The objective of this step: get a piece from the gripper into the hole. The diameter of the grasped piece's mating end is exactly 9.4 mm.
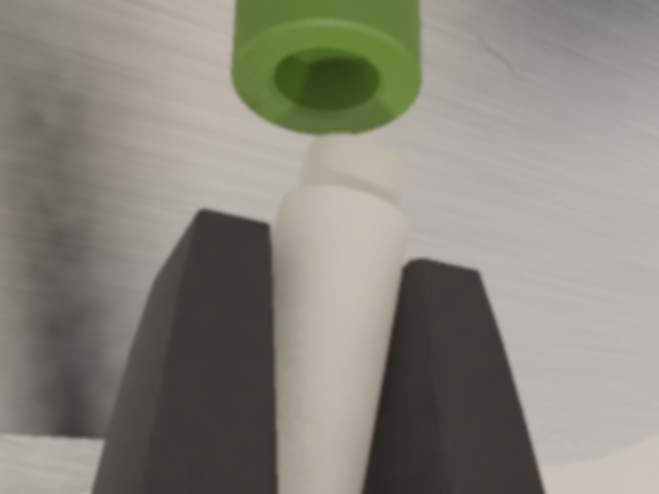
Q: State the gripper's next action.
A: Swing the piece's tail end 9.7° right and 4.6° closer to the camera, pivoting on its tip. Shift the piece 2.8 mm left and 2.0 mm closer to the camera. Then push it straight in.
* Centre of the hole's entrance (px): [326, 85]
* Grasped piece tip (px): [355, 159]
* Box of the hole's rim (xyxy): [273, 51, 379, 115]
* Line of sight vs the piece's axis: 61.7°
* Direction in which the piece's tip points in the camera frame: [0.15, -0.92, 0.36]
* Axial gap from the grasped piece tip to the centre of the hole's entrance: 6.7 mm
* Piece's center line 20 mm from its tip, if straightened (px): [354, 360]
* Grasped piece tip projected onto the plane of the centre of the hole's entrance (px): [356, 99]
